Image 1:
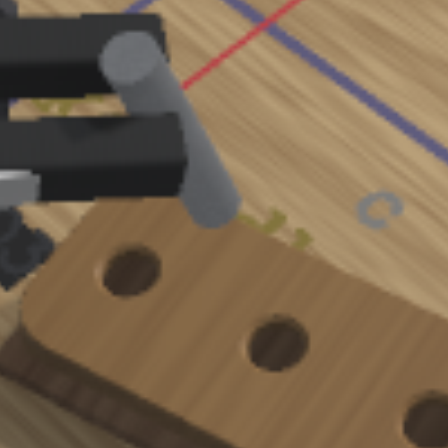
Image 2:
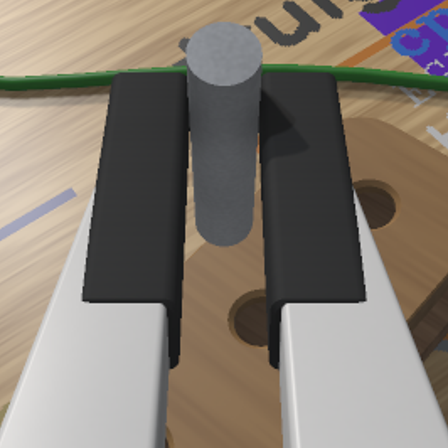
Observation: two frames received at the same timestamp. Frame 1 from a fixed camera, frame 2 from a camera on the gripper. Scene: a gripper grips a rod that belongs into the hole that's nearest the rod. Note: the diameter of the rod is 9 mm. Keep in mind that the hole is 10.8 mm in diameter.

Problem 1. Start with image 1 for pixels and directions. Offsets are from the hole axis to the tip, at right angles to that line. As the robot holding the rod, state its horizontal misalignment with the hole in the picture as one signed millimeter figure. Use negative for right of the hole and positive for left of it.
+6 mm
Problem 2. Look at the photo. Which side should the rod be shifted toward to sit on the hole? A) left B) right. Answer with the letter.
B
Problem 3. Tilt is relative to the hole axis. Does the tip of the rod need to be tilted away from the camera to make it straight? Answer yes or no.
no
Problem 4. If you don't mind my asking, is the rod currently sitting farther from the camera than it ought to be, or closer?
farther
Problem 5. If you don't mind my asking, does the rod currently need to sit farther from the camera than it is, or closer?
closer
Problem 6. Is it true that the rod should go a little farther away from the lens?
No
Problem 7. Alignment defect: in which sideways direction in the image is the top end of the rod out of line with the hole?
Left
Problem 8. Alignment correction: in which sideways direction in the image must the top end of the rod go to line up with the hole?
Right
